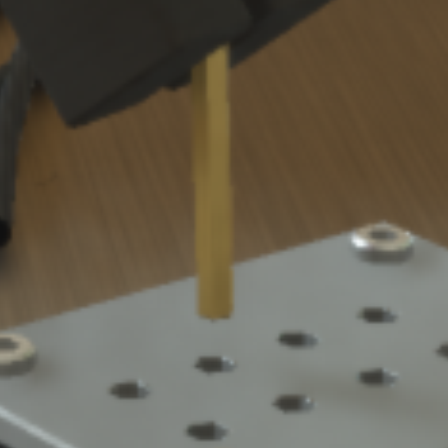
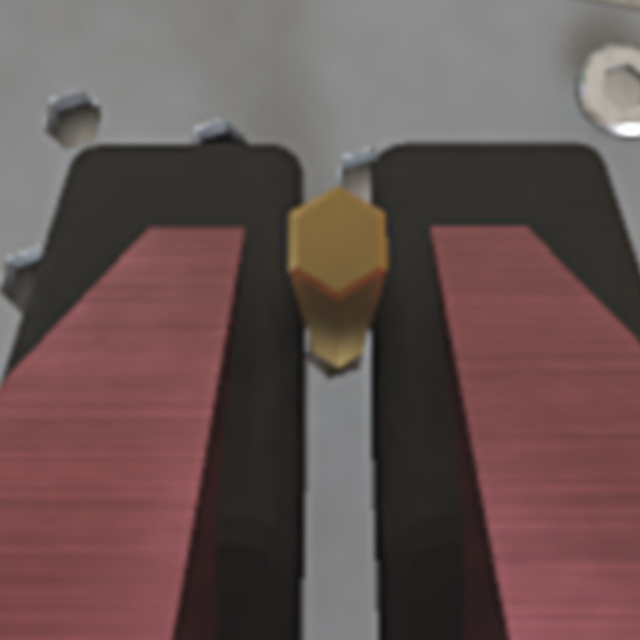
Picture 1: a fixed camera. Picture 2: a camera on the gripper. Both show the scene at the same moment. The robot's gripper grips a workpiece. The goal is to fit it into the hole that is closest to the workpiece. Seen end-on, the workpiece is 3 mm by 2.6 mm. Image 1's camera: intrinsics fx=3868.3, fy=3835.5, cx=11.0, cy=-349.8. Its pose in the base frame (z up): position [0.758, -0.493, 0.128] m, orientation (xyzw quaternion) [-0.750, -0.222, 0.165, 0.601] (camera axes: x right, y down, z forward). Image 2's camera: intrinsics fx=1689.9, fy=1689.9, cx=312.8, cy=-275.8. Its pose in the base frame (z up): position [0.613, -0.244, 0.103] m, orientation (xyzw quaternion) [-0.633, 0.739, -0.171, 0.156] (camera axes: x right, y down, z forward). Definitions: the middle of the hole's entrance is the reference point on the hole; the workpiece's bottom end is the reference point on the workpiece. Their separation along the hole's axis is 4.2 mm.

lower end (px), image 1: (215, 314)
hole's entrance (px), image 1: (215, 364)
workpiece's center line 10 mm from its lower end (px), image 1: (212, 191)
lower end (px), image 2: (338, 336)
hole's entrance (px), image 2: (335, 345)
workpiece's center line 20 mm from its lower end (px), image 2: (338, 309)
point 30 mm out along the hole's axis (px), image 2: (333, 249)
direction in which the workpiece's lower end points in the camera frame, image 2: [0.01, 0.39, 0.92]
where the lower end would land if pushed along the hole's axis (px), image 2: (338, 346)
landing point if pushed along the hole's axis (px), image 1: (213, 365)

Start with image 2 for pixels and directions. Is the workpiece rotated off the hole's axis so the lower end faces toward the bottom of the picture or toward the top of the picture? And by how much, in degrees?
4 degrees up

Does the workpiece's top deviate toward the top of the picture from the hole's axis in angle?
no

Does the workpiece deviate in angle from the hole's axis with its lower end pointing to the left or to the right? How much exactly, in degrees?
0 degrees

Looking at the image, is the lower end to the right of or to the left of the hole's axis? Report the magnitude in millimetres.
0.2 mm right

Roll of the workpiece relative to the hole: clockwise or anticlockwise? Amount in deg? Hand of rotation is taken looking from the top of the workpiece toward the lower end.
12 degrees anticlockwise

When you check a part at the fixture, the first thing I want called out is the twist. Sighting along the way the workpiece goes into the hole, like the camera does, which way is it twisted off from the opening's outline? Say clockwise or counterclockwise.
counterclockwise
